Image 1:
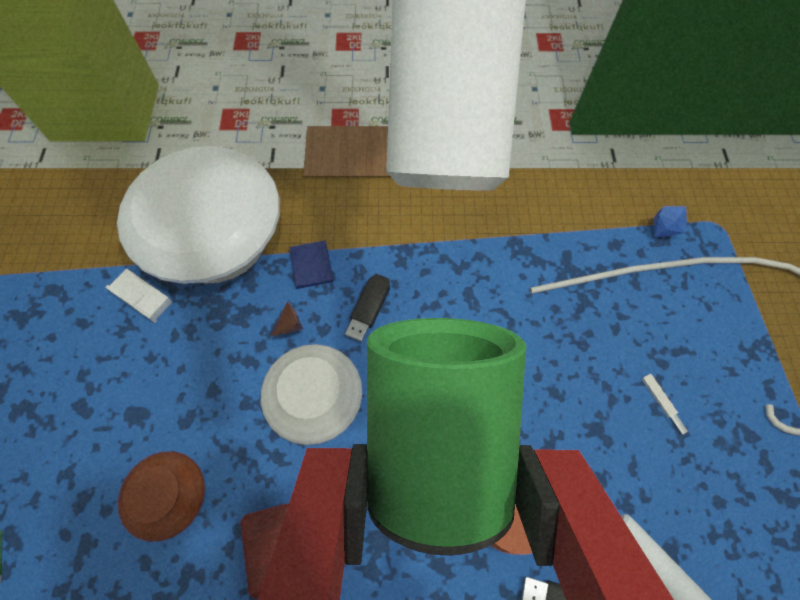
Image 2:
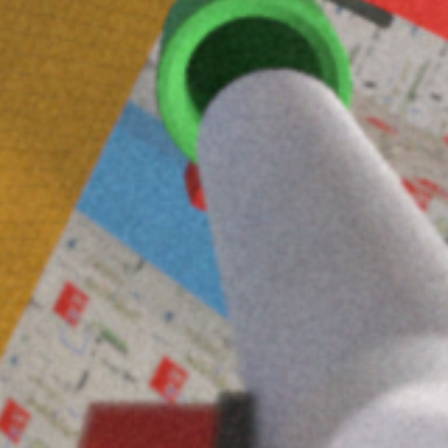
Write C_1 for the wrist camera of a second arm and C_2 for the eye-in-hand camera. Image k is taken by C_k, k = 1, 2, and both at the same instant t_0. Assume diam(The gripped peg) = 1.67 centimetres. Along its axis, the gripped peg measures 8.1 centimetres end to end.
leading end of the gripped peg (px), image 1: (446, 187)
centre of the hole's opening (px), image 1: (445, 337)
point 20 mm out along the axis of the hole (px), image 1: (450, 203)
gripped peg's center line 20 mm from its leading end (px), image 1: (456, 27)
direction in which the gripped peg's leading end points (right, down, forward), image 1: [-0.04, 0.96, 0.26]
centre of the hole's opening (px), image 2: (254, 87)
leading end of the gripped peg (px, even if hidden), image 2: (273, 143)
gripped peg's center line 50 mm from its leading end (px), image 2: (344, 302)
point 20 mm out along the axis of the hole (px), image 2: (262, 125)
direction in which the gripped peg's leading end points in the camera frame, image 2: [-0.16, -0.15, 0.98]
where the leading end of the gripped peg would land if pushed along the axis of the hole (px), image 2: (263, 99)
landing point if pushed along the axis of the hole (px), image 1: (441, 341)
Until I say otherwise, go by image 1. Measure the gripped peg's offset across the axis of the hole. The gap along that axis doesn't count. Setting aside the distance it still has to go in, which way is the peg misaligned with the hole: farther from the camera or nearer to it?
Nearer
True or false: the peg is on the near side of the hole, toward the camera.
True
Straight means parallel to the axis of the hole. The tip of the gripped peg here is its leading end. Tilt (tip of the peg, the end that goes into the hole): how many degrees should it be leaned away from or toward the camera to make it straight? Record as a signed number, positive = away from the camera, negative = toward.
-2°
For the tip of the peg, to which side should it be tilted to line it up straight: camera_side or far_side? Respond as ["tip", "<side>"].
["tip", "camera_side"]
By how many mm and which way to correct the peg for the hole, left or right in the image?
0.6 mm right
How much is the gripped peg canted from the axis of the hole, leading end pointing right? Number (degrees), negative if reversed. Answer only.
-2
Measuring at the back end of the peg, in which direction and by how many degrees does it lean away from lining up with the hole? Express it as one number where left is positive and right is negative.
-2°
